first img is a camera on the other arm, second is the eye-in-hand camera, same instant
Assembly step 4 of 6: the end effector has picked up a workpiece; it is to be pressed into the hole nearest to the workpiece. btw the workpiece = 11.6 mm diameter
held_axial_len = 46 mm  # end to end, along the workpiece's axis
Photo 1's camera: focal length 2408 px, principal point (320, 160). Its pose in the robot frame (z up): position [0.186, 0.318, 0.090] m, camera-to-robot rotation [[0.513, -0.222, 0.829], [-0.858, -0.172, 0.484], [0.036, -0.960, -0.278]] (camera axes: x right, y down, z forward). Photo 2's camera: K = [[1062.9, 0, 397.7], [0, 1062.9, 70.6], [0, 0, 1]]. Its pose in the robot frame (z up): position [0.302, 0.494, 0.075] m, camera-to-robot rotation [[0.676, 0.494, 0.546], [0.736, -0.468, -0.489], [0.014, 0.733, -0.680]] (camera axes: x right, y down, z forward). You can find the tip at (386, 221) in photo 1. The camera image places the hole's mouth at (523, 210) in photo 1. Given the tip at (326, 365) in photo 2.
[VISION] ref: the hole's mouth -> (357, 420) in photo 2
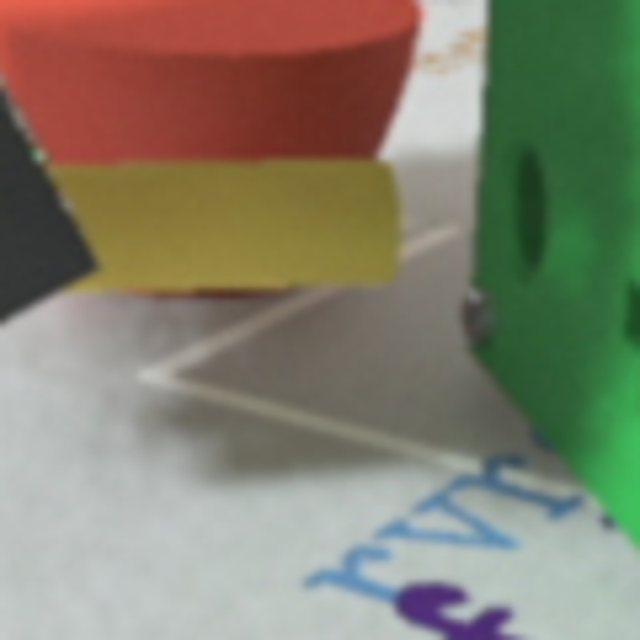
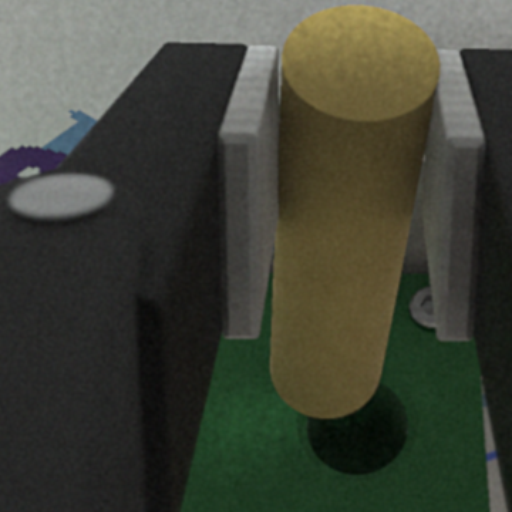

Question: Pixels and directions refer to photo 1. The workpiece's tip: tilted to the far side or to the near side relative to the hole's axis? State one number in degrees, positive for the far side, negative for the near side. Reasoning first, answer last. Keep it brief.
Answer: If it were straight, the workpiece would be seen about 74° from end-on
It's seen about 78° from end-on
Its back end leans 78 - 74 = 4° to the far side, so its tip points to the near side
Answer: -4
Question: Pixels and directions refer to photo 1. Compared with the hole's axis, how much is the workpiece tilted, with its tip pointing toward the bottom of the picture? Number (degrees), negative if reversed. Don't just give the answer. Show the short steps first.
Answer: Tip at (386, 221)
20 mm back along its center line: (171, 226)
If it were straight, that would be at (173, 230)
The difference has a component of 4.0 px toward the top of the picture
At about 11.03 px/mm, that's 4.0 / 11.03 = 0.4 mm
Its back end leans asin(0.4 / 20) = 1° that way, so its tip points toward the bottom of the picture
Answer: 1
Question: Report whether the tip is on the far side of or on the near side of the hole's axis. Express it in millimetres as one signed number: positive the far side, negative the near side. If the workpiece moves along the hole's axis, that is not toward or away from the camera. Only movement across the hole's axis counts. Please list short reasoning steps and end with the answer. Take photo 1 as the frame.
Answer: Photo 1: tip at (386, 221), hole at (523, 210)
Photo 2: tip at (326, 365), hole at (357, 420)
Let g be the gap along the axis, d the offset away from photo 1's camera, and s the offset downward in photo 1
s ≈ 0.4 mm
In photo 1 it looks 12.6 mm out along the axis: 0.95 g + 0.32 d = 12.6
In photo 2 it looks -3.5 mm across the axis (right is positive): 0.94 d - 0.33 s = -3.5
Solving: g = 14.5 mm, d = -3.6 mm
Answer: -3.6
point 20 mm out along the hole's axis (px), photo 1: (319, 219)
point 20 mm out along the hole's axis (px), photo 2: (360, 333)
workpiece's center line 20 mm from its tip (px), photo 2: (338, 260)
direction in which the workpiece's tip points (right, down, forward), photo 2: [-0.11, 0.68, 0.73]
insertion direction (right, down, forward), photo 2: [-0.04, 0.68, 0.73]
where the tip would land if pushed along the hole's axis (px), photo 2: (326, 426)
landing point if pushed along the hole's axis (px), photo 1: (535, 215)
